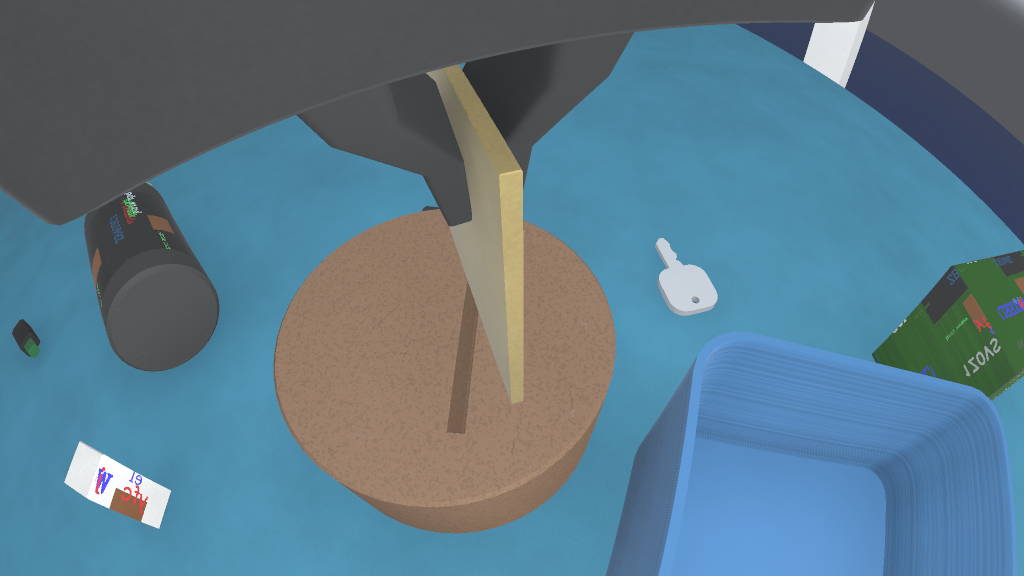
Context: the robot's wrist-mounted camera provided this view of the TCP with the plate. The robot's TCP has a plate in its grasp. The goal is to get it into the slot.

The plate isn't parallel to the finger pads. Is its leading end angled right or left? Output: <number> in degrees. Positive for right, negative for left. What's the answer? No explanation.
-4
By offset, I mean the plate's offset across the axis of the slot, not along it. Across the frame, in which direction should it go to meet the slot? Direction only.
left
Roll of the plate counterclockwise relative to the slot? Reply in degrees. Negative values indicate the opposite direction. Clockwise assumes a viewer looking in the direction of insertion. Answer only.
21
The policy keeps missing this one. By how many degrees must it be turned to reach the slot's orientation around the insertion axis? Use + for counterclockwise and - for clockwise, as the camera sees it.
-21°
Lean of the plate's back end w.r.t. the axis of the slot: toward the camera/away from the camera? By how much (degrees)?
0 degrees
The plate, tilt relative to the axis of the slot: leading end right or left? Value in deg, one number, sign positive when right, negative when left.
0
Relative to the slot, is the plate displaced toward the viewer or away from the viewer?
Toward the viewer
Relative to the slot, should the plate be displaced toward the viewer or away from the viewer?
Away from the viewer
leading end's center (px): (480, 299)
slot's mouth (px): (467, 329)
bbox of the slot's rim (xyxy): [446, 248, 485, 432]
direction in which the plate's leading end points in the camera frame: [0.02, 0.62, 0.79]
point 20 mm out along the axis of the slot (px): (460, 288)
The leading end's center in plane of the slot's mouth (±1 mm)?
no
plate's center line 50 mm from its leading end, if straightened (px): (461, 146)
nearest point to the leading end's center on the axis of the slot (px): (462, 297)
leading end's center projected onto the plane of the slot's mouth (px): (484, 331)
